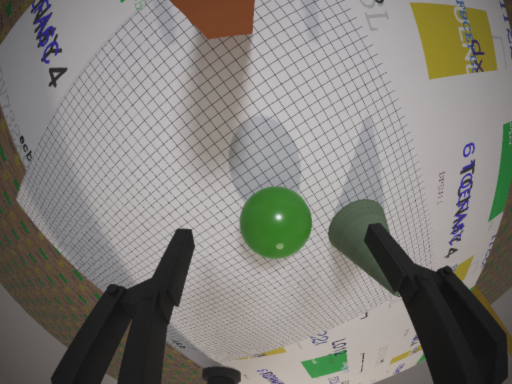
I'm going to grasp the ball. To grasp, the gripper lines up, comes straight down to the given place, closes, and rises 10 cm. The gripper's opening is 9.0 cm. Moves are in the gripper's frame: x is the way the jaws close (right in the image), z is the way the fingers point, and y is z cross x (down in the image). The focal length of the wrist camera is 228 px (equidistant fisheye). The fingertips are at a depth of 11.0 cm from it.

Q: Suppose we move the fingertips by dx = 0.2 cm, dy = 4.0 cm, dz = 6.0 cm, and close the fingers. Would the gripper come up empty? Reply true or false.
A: false

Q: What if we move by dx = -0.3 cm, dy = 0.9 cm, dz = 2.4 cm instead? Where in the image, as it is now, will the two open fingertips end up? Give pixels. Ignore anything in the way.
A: (199, 225) and (343, 222)

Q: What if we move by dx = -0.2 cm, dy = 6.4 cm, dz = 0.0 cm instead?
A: (207, 309) and (337, 303)

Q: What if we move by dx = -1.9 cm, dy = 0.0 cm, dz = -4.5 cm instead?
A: (127, 306) and (367, 304)

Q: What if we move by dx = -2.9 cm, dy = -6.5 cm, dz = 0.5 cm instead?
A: (119, 107) and (327, 98)
